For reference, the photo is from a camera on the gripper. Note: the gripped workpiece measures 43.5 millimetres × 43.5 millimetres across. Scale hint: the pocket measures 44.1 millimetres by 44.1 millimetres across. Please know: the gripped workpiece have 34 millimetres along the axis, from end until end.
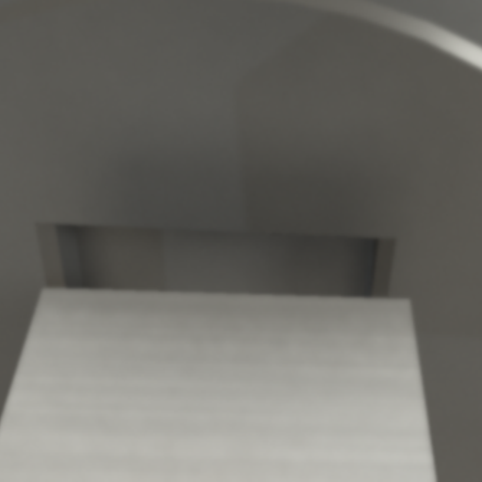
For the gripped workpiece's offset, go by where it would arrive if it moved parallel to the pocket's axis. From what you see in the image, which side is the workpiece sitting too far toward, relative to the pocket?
The right

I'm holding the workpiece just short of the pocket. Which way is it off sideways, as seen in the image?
Right.

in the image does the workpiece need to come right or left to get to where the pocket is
left

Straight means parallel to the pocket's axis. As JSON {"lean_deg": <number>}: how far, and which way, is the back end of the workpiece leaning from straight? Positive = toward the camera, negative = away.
{"lean_deg": 3}

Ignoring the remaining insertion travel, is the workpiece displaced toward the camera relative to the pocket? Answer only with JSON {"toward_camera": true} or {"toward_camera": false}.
{"toward_camera": true}

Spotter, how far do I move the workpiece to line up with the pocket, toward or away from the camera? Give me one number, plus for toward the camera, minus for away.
-5.5 mm

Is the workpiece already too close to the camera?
Yes
